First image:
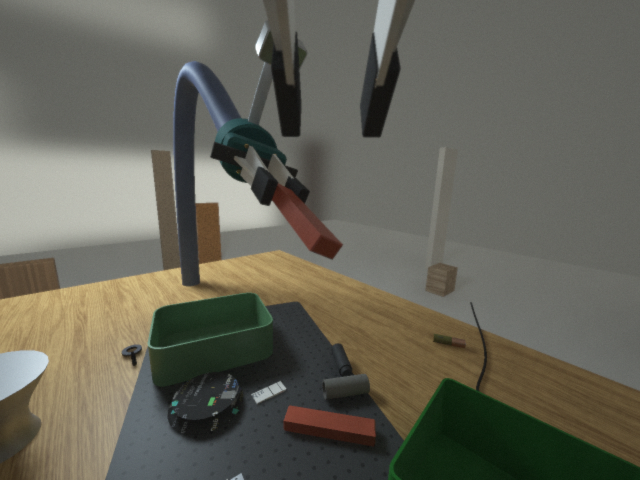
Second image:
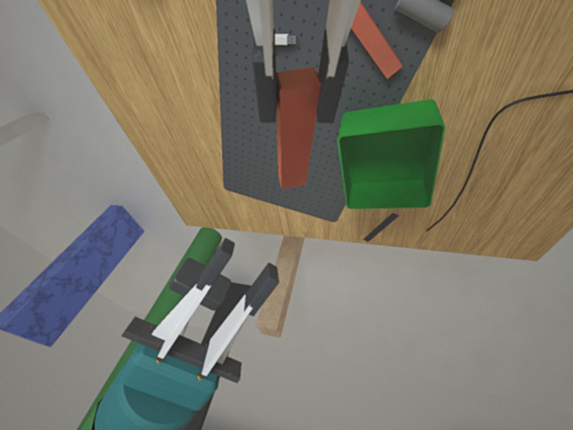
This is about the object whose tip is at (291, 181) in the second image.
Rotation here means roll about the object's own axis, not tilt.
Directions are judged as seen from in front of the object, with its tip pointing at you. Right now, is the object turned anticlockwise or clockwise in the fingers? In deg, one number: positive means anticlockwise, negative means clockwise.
-12
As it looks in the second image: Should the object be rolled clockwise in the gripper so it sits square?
yes
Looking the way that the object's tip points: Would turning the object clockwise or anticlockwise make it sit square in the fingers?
clockwise
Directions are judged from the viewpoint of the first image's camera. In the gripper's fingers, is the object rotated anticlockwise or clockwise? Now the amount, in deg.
clockwise, 12°
